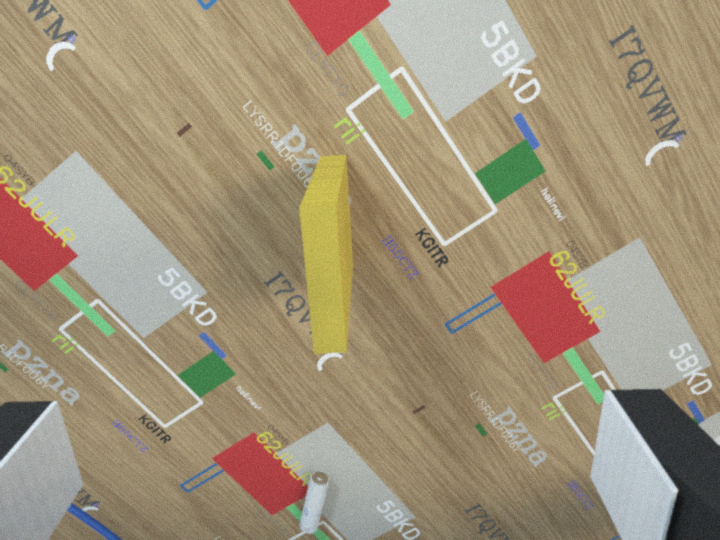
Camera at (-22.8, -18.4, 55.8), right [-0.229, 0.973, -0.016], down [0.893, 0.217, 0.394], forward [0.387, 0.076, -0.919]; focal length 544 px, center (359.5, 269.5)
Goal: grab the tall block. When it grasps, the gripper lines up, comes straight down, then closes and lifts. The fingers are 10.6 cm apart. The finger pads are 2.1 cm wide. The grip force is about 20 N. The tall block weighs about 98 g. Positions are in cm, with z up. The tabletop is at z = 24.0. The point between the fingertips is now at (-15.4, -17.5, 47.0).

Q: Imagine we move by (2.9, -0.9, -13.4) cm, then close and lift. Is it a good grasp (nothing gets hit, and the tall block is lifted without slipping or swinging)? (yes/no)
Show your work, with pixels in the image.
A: Open fingertips: (199, 285) and (436, 278)
Their height above the table: 9.6 cm
Way in: clear.
The fingers overlap it by 0.8 cm from their tips.
Width at the pads: 1.4 cm
Once gripped, the pads press on it head-on.
Weight: about 98 g
Center of mass: (332, 242), 0.2 cm horizontally from the middle of where it's gripped
The pads can hold that.
Answer: yes

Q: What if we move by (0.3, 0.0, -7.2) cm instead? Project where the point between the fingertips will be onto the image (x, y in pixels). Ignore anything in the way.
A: (343, 296)

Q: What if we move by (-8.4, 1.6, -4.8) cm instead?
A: (491, 20)
